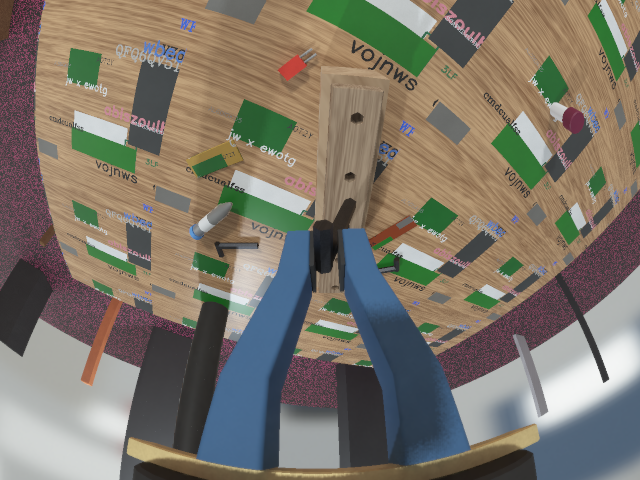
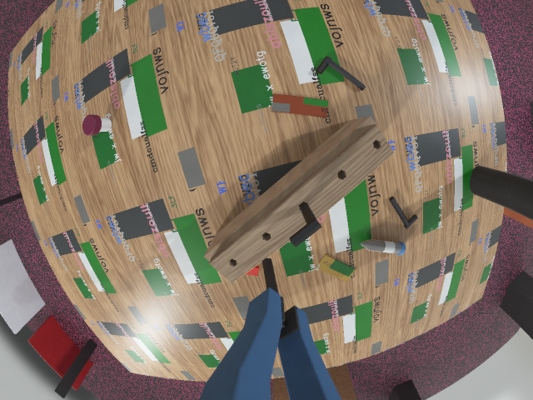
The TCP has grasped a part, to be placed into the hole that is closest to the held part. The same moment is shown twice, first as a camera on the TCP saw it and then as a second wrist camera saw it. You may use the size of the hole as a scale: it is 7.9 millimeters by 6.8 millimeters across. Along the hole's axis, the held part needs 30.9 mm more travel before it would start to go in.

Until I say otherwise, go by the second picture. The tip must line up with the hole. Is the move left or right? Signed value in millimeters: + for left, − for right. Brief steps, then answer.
Tip at (267, 260), hole at (266, 236)
Gap along the axis ≈ 30.9 mm
Pushed straight in, it lands at (267, 240)
Its miss has a component of 0.9 px right
Scale that way ≈ 1.23 px/mm
Offset = 0.9 / 1.23 = 0.7 mm
Answer: +0.7

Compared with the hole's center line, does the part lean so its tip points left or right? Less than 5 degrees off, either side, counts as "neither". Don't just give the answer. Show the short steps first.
Tip at (267, 260)
20 mm back along its center line: (271, 284)
If it were straight, that would be at (266, 277)
The difference has a component of 4.6 px right
At about 1.62 px/mm, that's 4.6 / 1.62 = 2.8 mm
Its back end leans asin(2.8 / 20) = 8° that way, so its tip points left
Answer: left

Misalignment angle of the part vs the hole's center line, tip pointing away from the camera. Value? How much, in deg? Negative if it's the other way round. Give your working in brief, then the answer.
Tip at (267, 260)
20 mm back along its center line: (271, 284)
If it were straight, that would be at (266, 277)
The difference has a component of 7.6 px away from the camera
At about 1.26 px/mm, that's 7.6 / 1.26 = 6.0 mm
Its back end leans asin(6.0 / 20) = 17° that way, so its tip points toward the camera
Answer: -17

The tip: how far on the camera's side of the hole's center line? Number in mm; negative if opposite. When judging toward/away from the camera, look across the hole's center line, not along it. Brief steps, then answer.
The second picture: tip at (267, 260), hole at (266, 236)
The first picture: tip at (350, 203), hole at (350, 177)
Let g be the gap along the axis, d the offset away from the second picture's camera, and s the offset to the right in the second picture
s ≈ 0.8 mm
In the second picture it looks 16.7 mm out along the axis: 0.43 g + 0.9 d = 16.7
In the first picture it looks 13.5 mm out along the axis: 0.51 g - 0.73 d + 0.45 s = 13.5
Solving: g = 31.1 mm, d = 3.7 mm
Answer: -3.7
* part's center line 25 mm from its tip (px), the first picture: (338, 228)
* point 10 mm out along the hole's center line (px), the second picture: (266, 242)
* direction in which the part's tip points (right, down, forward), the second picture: [-0.14, -0.55, 0.82]
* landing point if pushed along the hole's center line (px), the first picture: (345, 174)

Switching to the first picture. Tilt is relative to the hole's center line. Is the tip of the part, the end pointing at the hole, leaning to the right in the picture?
Yes

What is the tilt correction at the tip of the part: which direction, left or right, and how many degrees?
Left, 16°
